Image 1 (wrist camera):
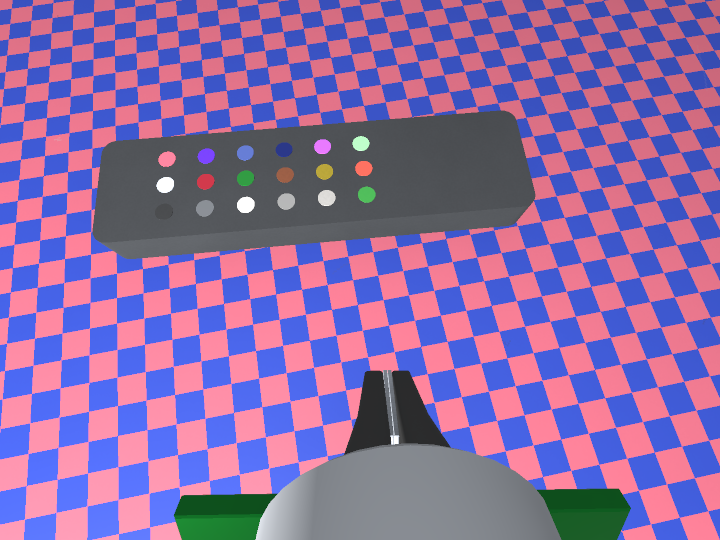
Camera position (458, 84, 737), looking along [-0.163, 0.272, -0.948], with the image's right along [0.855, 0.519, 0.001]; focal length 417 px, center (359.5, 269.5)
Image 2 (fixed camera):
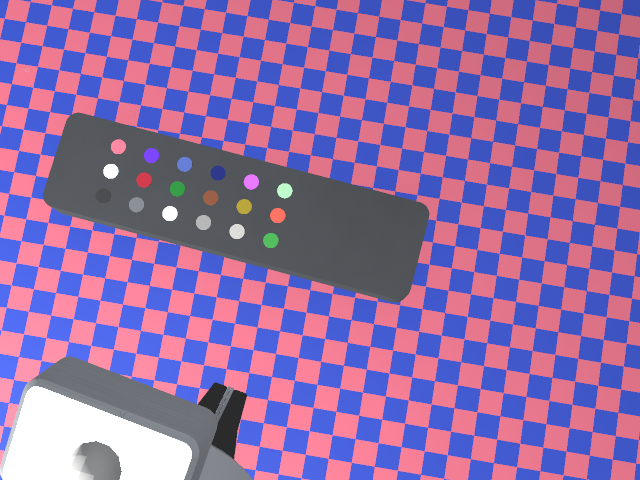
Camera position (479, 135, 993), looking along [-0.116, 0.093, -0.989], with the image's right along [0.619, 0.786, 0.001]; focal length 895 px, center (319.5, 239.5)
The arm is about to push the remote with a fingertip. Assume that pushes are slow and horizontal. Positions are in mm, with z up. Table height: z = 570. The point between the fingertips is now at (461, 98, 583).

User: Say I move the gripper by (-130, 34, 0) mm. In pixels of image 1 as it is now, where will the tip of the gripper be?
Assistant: (165, 149)

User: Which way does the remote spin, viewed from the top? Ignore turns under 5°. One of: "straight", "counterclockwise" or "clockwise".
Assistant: clockwise

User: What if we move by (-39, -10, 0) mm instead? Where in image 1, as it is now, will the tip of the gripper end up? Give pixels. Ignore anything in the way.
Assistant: (281, 348)

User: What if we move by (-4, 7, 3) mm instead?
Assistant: (387, 355)

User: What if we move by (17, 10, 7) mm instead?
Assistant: (447, 380)

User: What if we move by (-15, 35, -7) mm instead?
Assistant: (396, 285)
